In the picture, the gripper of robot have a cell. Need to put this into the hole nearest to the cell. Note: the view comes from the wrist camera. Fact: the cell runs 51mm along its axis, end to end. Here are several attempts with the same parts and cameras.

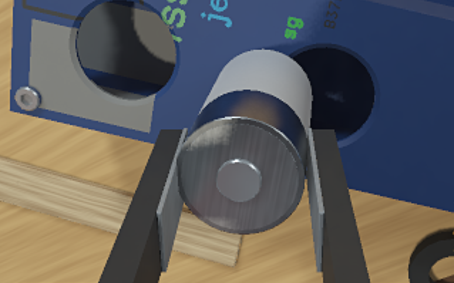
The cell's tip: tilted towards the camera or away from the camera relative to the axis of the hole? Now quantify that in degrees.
0°
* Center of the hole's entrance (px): (323, 98)
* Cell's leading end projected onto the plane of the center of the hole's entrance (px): (263, 96)
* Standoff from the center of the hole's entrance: 0.2 mm

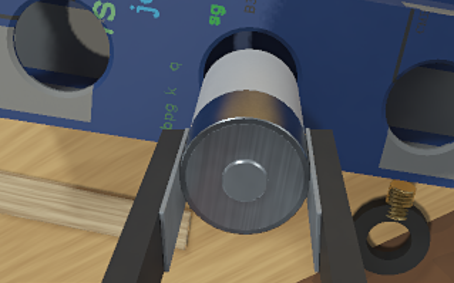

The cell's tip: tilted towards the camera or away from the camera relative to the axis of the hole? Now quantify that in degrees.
0°

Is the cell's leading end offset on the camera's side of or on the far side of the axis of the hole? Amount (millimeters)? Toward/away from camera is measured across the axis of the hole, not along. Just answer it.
0.3 mm to the far side
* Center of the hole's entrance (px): (250, 78)
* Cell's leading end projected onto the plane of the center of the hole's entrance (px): (251, 79)
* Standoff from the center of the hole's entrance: 14.6 mm

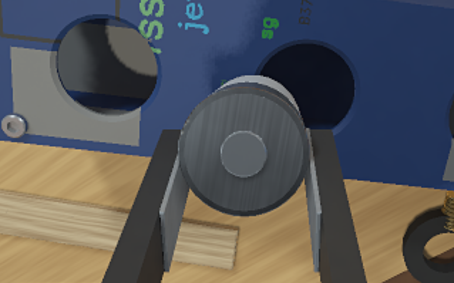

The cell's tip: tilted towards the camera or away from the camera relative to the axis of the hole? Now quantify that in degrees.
14° away

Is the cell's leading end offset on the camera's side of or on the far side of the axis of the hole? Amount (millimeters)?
6.7 mm to the far side
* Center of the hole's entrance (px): (305, 93)
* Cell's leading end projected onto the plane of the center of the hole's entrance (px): (253, 118)
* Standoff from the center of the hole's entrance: 3.6 mm

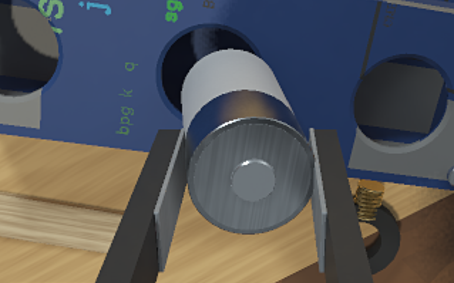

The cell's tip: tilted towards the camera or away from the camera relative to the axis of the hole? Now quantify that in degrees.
0°

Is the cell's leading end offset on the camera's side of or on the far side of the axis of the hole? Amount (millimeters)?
3.5 mm to the far side
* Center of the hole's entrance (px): (211, 78)
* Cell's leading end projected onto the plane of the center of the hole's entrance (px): (230, 90)
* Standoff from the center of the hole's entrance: 5.2 mm

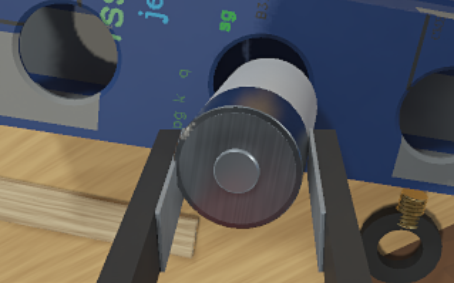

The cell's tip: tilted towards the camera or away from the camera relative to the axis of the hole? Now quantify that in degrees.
5° away

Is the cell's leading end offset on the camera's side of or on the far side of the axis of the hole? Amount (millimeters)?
2.4 mm to the far side
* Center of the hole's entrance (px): (261, 86)
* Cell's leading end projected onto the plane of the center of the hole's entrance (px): (268, 94)
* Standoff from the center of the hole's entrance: 9.6 mm

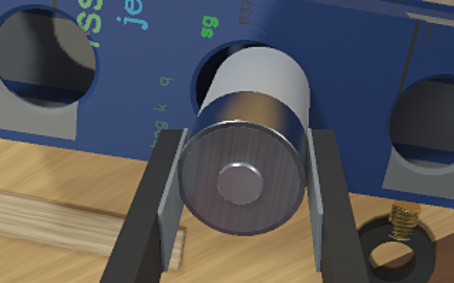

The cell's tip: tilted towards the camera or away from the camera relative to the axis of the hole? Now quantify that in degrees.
2° towards

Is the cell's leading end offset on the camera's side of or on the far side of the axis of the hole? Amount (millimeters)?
1.2 mm to the camera's side
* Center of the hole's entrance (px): (245, 94)
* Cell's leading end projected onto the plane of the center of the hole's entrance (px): (260, 91)
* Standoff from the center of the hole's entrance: 2.0 mm

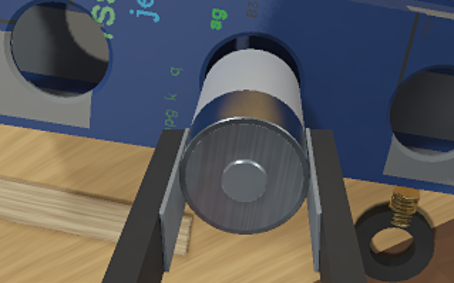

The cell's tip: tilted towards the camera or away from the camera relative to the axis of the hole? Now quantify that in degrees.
0°

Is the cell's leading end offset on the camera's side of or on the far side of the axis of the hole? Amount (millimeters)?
0.0 mm
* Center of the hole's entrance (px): (252, 84)
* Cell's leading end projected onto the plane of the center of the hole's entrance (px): (252, 84)
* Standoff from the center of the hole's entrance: 10.5 mm

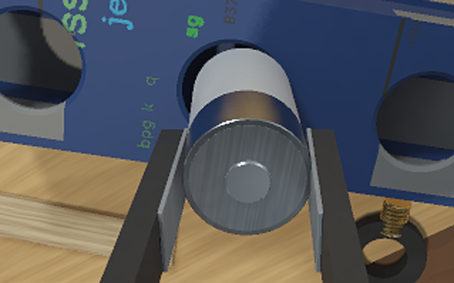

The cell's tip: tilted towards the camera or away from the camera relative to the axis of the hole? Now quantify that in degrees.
0°

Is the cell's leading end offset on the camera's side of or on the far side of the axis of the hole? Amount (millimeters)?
0.7 mm to the camera's side
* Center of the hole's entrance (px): (231, 93)
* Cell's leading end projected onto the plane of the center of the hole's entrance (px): (242, 92)
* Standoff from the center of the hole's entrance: 2.3 mm
